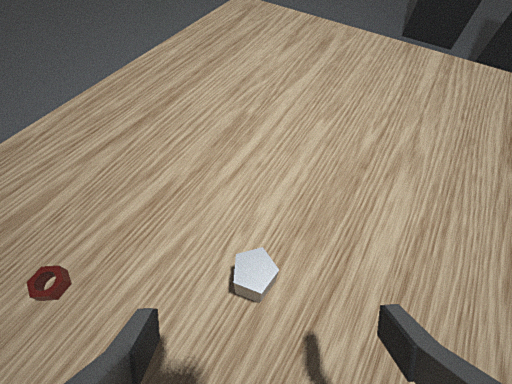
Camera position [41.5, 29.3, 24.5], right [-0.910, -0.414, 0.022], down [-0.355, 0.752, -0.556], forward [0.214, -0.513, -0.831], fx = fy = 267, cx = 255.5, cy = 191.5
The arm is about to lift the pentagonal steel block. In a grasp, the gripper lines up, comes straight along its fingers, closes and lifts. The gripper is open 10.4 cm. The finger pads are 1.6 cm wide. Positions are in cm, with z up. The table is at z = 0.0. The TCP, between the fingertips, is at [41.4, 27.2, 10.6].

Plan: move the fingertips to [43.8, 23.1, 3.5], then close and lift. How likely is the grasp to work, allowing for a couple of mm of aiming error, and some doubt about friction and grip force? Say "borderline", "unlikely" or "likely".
borderline
